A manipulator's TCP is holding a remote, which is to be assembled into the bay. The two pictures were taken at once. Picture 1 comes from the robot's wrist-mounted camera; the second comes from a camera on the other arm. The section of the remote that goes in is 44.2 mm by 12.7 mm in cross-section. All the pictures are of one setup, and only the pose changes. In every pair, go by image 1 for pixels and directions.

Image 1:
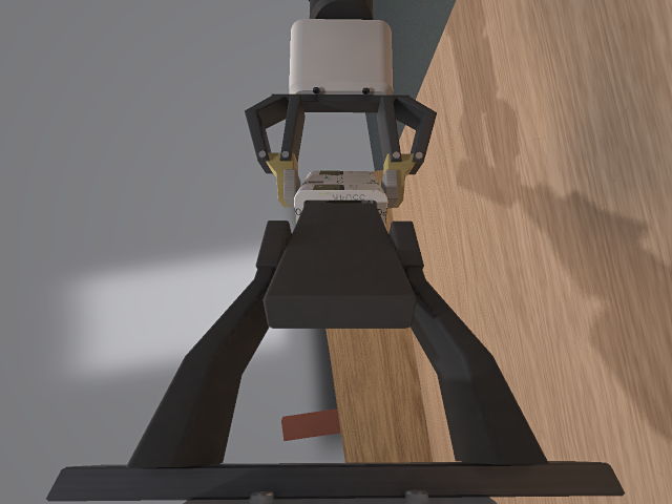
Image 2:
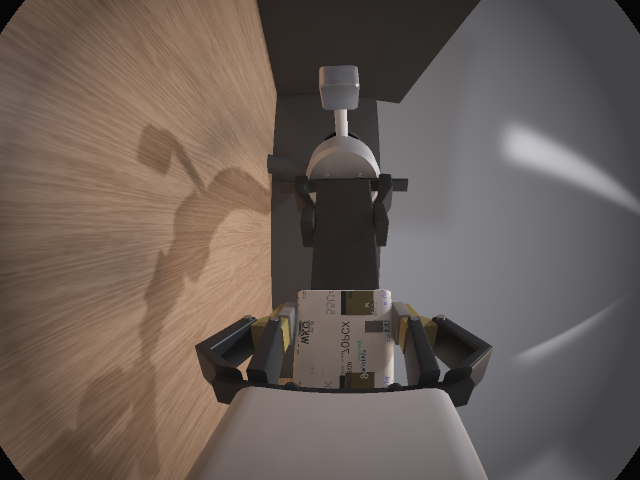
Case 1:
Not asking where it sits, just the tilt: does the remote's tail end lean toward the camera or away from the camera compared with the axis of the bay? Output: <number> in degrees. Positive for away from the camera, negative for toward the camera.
0
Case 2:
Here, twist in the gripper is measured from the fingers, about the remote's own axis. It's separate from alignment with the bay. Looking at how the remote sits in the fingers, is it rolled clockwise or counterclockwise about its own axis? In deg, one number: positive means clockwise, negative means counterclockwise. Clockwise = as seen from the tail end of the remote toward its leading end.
0
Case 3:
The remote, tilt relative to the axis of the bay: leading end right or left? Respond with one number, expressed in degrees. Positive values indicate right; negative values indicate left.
0
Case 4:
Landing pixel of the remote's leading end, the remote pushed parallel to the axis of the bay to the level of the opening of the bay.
(340, 211)

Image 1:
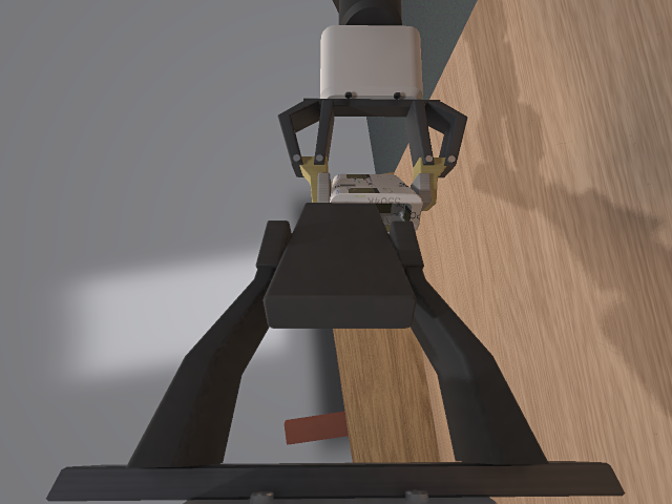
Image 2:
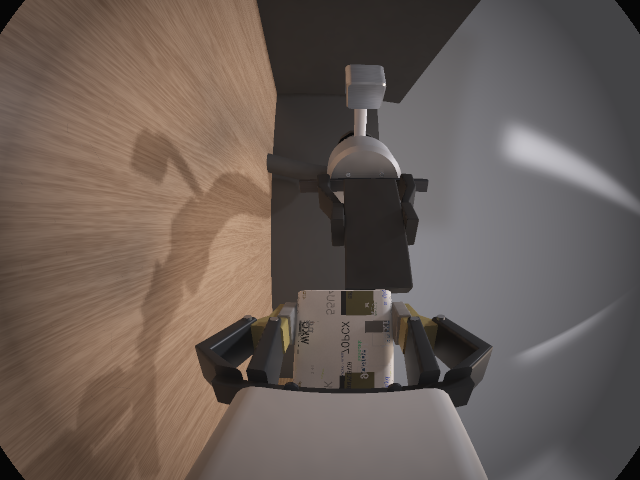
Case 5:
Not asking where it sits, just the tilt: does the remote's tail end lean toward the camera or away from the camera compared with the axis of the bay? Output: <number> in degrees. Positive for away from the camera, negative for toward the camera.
1
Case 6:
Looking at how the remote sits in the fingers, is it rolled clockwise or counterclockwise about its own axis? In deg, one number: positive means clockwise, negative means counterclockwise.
0
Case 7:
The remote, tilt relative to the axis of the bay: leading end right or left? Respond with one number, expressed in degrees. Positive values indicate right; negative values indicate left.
0
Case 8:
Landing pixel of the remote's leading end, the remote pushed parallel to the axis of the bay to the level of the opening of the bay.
(340, 211)

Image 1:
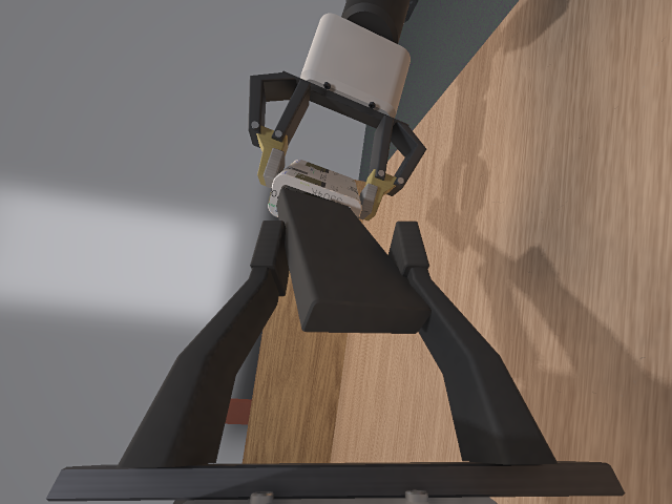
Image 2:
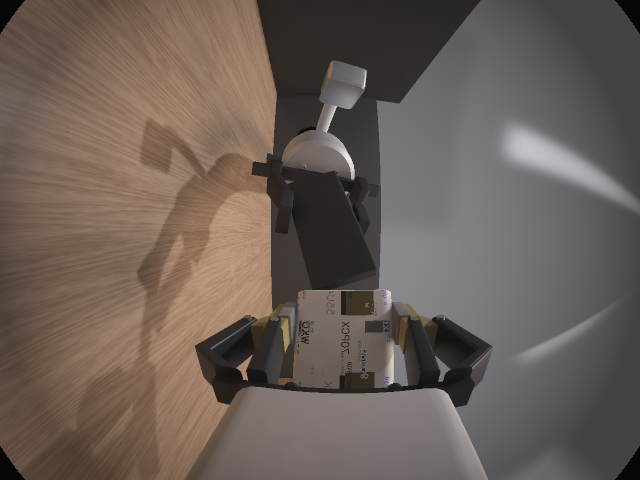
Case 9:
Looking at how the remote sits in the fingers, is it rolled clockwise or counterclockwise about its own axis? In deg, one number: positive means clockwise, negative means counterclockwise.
21
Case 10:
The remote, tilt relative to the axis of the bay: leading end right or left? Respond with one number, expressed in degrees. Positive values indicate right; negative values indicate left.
-18
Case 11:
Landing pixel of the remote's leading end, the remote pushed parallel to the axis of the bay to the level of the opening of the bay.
(315, 202)

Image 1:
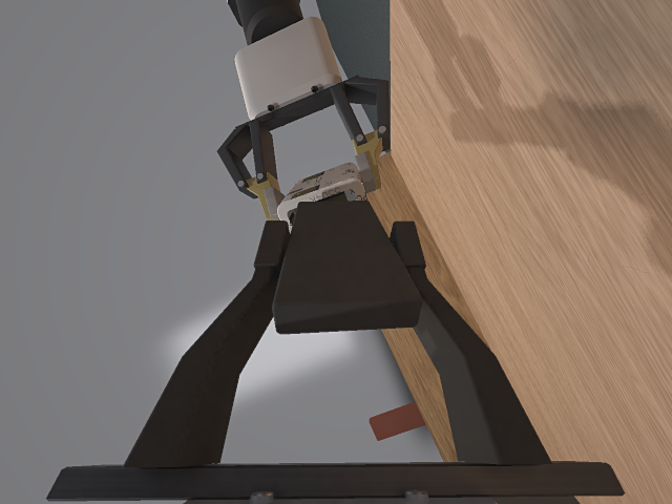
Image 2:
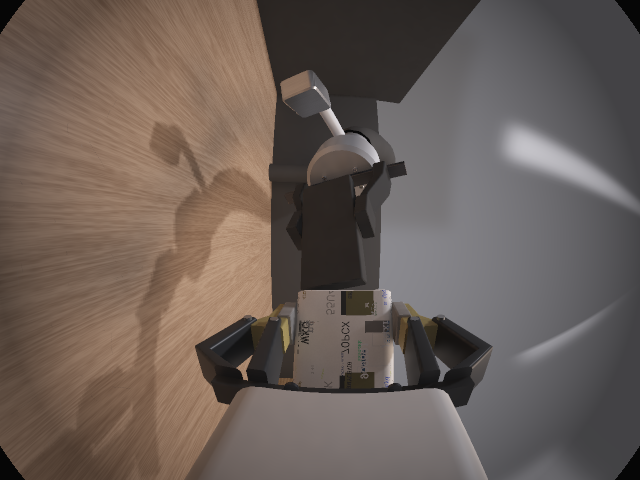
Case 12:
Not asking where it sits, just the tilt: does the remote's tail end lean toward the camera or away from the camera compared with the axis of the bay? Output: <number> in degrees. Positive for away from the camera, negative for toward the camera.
1
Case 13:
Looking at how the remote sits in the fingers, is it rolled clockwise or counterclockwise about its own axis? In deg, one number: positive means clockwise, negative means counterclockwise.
0
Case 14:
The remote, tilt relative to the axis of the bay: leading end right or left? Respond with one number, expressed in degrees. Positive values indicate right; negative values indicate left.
-4
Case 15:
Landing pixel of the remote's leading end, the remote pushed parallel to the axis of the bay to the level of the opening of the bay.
(334, 207)

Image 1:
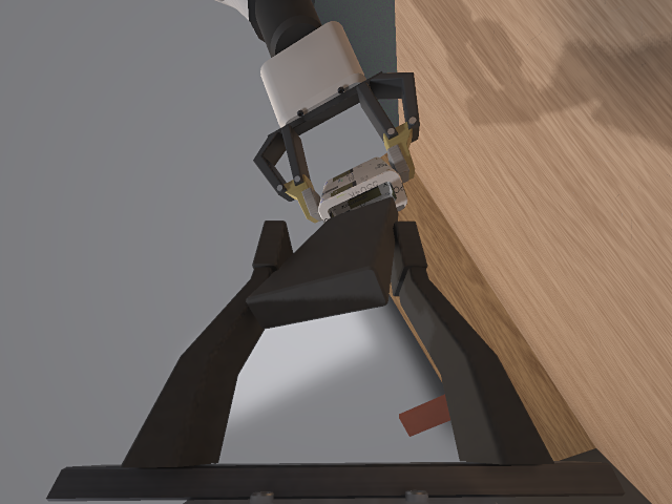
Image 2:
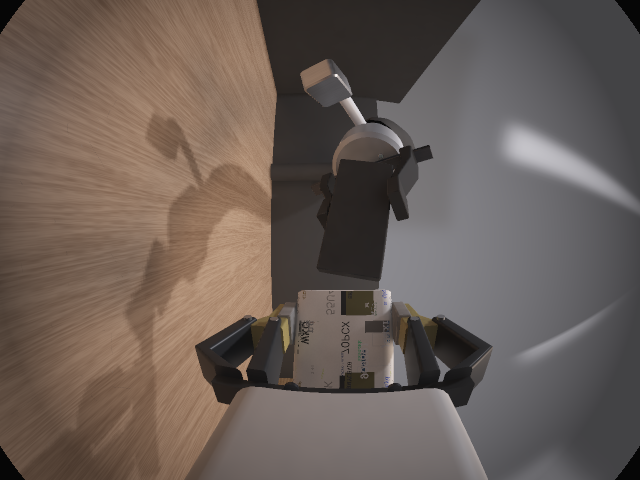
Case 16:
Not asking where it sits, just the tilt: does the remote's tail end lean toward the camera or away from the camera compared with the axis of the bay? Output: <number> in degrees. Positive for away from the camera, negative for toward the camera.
-7
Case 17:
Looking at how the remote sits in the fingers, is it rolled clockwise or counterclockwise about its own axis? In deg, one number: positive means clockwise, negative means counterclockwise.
-23
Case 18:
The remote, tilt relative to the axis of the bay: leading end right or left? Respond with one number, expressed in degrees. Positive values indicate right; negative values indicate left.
12
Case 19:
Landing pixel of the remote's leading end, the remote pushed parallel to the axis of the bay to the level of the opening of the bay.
(360, 209)
